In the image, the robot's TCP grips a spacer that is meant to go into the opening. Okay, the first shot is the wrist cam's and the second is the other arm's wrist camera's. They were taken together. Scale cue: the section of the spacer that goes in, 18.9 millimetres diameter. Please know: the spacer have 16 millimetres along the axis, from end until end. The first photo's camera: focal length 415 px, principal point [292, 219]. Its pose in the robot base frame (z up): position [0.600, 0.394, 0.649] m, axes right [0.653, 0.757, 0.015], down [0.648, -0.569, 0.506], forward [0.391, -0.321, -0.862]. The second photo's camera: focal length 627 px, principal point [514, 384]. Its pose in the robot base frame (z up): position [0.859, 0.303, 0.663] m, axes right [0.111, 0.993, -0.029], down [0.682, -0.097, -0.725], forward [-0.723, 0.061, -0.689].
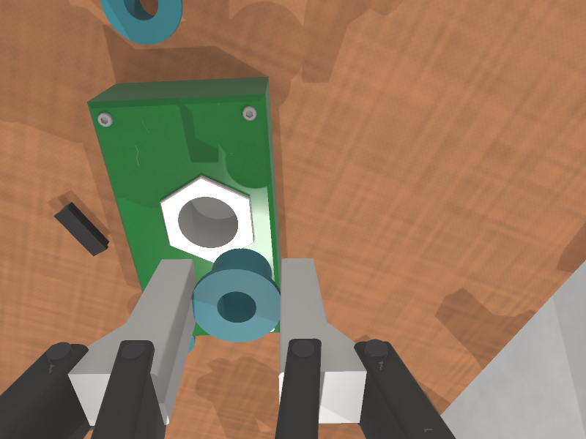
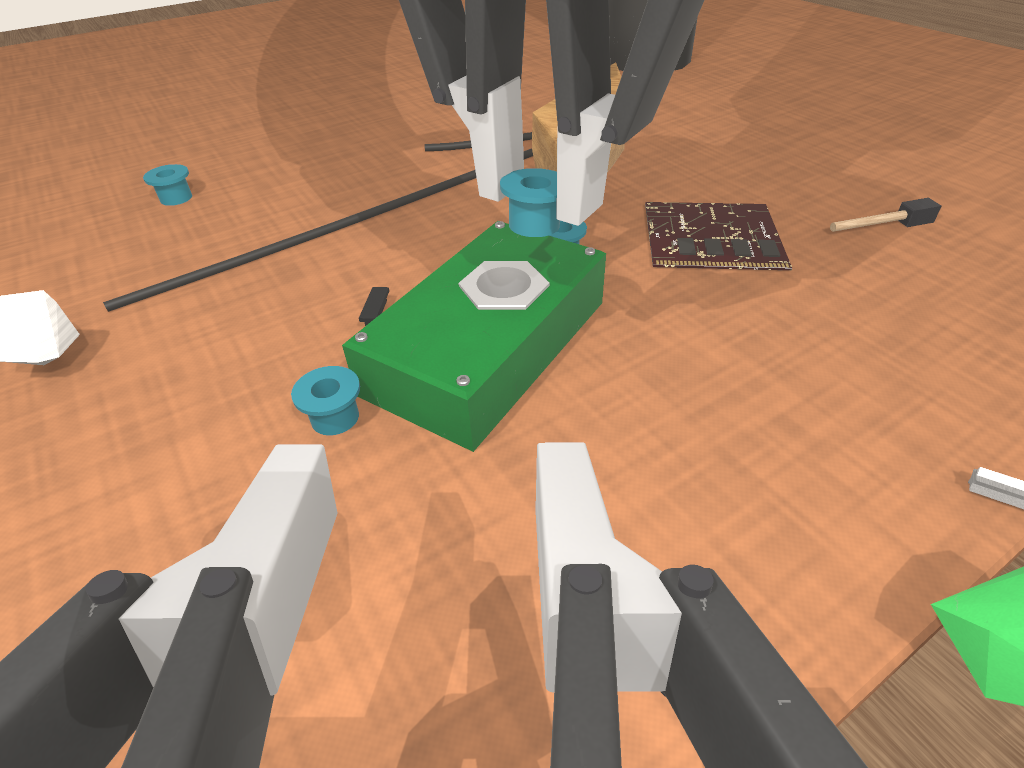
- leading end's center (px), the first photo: [241, 274]
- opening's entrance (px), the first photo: [208, 223]
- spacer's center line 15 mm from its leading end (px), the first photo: [237, 304]
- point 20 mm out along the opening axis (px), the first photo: [198, 254]
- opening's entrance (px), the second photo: [503, 282]
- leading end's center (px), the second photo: [534, 225]
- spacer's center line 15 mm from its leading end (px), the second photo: [535, 186]
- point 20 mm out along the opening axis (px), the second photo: [501, 239]
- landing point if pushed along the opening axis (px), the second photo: [534, 293]
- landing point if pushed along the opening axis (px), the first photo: [249, 223]

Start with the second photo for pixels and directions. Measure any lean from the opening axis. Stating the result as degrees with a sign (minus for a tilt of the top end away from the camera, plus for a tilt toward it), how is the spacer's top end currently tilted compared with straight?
-3°

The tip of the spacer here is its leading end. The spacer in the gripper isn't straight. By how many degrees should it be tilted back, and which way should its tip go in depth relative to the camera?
3°, tip away from the camera

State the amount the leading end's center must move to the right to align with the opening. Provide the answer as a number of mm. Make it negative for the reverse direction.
-12.6

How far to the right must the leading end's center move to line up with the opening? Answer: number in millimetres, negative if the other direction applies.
-12.6

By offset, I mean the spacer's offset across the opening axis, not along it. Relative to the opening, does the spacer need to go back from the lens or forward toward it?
Back from the lens, 9.0 mm.

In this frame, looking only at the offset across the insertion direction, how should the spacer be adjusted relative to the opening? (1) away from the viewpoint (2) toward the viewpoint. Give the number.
1
